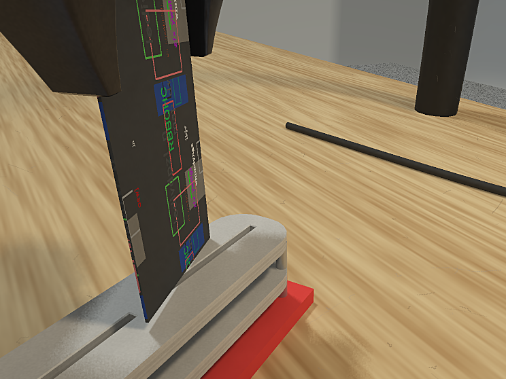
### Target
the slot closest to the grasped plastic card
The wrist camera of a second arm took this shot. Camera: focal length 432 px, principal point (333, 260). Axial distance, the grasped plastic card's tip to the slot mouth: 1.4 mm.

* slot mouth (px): (210, 257)
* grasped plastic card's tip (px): (183, 273)
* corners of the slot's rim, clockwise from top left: (150, 297), (249, 224), (255, 226), (157, 299)
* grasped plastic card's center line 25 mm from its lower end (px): (172, 205)
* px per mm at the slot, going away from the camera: 1.4
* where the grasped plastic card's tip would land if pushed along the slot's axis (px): (183, 277)
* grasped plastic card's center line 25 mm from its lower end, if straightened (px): (172, 207)
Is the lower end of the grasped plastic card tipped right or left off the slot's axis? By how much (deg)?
1° left
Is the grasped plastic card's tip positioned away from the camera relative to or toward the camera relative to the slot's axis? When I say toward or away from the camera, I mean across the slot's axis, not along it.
toward
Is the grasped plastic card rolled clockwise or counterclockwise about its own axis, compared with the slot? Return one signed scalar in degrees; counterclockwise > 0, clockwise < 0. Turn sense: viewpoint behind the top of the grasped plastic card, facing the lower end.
20
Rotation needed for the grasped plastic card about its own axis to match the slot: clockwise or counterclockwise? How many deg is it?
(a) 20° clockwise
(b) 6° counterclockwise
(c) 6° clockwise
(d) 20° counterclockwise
a
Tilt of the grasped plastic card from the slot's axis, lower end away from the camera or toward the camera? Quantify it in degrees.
3° toward
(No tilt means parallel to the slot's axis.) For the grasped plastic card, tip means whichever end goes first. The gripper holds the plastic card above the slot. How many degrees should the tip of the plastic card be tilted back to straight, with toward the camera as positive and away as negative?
-3°
